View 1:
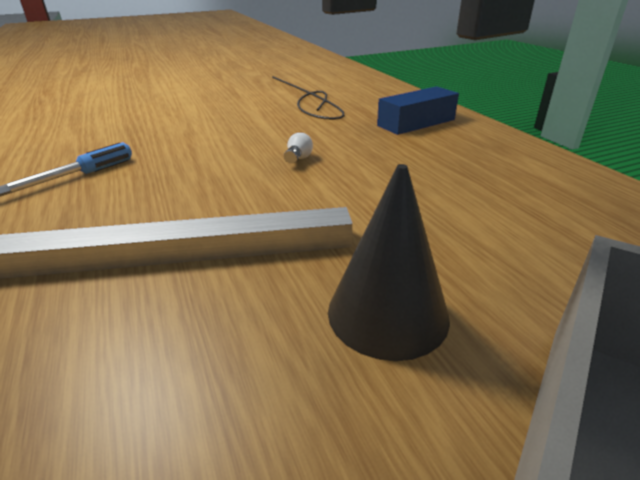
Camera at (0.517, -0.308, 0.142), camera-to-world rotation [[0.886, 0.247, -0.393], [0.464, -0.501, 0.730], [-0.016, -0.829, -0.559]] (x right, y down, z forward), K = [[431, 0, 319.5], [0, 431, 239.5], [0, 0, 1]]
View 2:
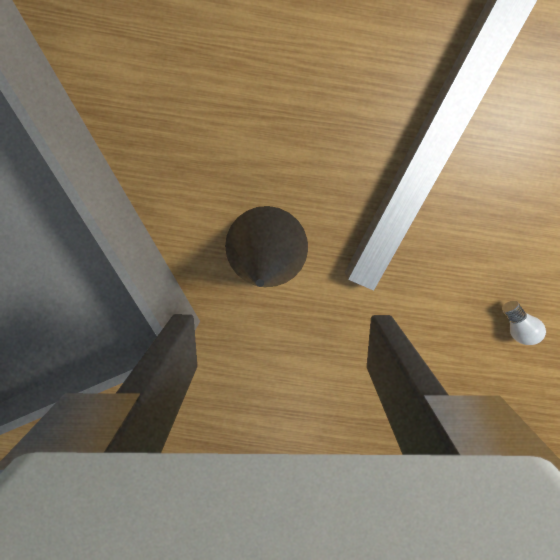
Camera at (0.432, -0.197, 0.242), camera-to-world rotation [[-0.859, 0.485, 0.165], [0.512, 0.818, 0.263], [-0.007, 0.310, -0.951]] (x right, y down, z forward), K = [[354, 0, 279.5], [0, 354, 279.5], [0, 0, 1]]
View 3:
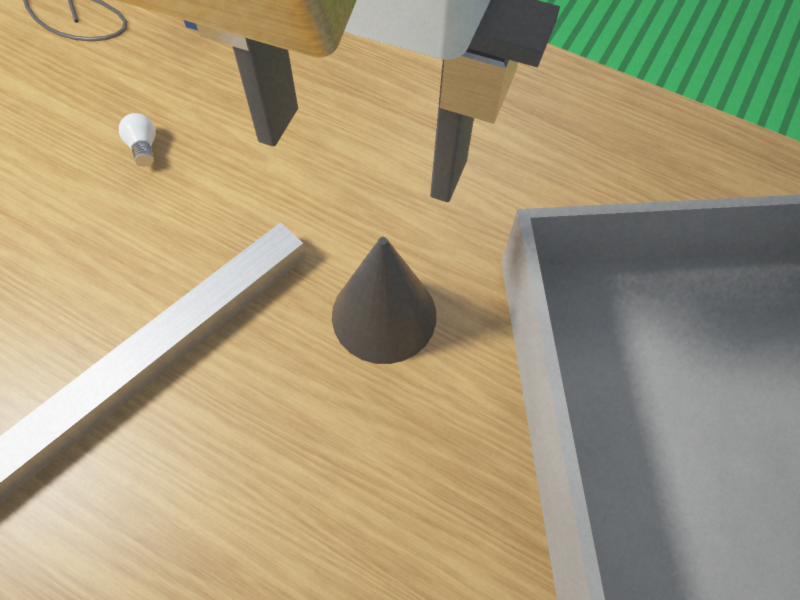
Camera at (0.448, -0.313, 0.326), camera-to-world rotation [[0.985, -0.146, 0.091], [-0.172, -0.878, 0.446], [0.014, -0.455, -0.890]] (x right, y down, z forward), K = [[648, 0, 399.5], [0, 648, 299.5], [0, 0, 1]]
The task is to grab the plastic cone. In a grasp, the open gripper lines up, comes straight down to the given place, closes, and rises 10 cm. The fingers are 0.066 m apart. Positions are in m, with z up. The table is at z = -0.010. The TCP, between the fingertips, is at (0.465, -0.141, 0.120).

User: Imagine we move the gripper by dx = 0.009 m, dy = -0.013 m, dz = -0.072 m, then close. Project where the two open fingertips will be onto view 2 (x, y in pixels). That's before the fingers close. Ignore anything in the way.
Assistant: (200, 271) and (315, 272)

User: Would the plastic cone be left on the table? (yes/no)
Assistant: no
